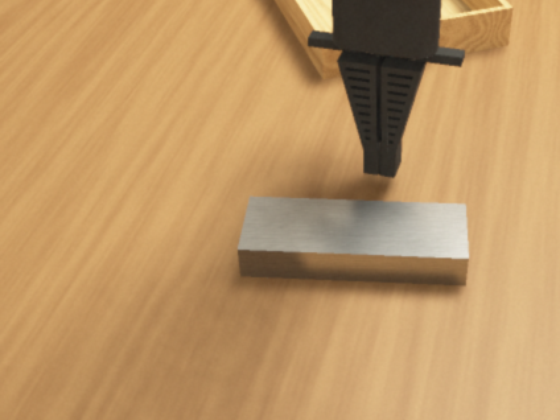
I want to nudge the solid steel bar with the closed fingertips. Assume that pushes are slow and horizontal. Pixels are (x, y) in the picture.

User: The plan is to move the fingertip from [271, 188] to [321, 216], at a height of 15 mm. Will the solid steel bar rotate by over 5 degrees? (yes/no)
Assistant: yes
